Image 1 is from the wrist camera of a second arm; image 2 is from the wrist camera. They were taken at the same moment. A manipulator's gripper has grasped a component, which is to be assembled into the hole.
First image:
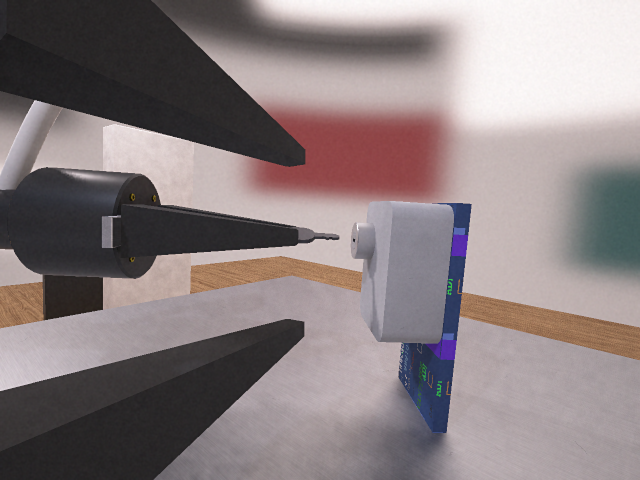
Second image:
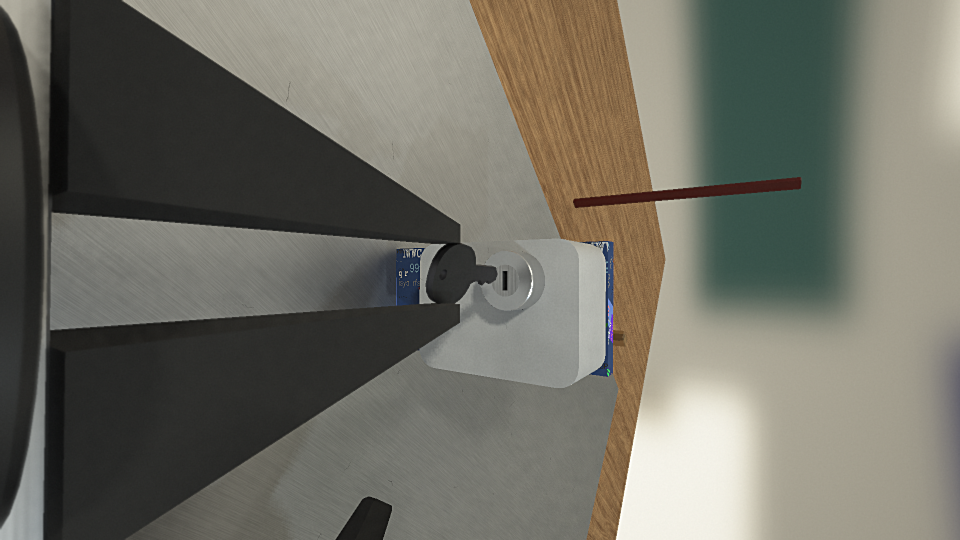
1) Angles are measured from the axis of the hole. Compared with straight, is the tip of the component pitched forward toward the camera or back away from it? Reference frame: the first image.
The tip is pitched forward toward the camera.
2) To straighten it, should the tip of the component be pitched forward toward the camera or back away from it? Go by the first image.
The tip should be pitched back away from the camera.
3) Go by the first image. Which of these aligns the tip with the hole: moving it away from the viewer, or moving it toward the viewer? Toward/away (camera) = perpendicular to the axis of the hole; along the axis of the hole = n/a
toward
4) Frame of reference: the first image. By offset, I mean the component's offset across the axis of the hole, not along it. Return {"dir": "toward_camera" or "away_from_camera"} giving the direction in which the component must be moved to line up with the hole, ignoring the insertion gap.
{"dir": "toward_camera"}
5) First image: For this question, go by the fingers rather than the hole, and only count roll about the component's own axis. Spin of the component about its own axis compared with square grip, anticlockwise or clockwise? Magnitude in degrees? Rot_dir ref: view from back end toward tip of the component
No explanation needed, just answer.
19 deg clockwise
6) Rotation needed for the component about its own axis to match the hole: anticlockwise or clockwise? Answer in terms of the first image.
anticlockwise
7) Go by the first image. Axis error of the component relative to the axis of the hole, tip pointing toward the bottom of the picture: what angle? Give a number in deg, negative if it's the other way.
0
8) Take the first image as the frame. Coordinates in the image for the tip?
[339, 237]
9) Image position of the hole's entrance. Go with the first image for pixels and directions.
[354, 240]
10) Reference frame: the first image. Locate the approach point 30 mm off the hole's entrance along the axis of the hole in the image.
[314, 238]
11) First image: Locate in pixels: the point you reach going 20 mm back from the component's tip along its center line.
[313, 235]
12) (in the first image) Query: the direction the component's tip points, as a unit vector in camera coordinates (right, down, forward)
[1.00, 0.06, 0.06]
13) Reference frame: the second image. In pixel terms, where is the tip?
[494, 276]
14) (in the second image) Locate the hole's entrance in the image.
[505, 280]
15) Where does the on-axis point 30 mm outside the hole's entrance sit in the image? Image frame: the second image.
[467, 281]
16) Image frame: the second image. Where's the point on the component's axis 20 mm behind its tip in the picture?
[468, 274]
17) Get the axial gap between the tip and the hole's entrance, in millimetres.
11.2
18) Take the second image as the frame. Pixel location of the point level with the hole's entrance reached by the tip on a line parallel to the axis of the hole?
[507, 276]
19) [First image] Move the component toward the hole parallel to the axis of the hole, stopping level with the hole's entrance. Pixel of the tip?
[353, 238]
